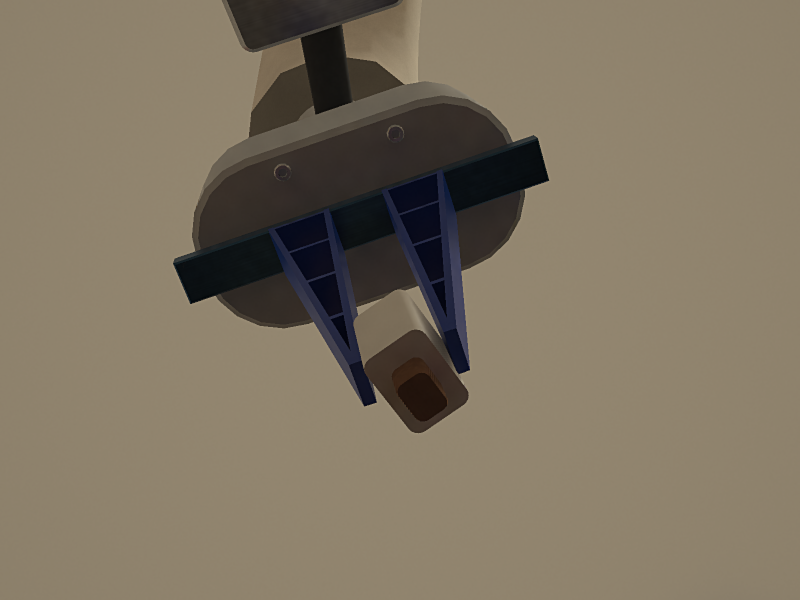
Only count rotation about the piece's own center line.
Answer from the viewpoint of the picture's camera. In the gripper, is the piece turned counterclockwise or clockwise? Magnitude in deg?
counterclockwise, 17 degrees
